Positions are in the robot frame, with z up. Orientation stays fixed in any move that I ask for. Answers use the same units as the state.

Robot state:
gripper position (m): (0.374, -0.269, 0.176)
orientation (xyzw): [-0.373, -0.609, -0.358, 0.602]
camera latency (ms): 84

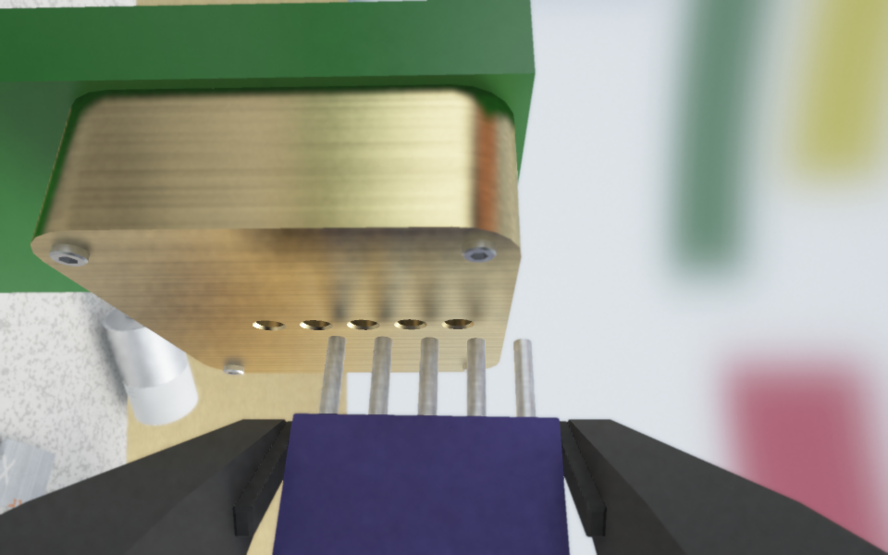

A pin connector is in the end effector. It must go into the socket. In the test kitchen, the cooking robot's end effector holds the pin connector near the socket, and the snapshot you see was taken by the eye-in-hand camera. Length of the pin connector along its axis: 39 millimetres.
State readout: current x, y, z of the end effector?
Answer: (0.374, -0.269, 0.176)
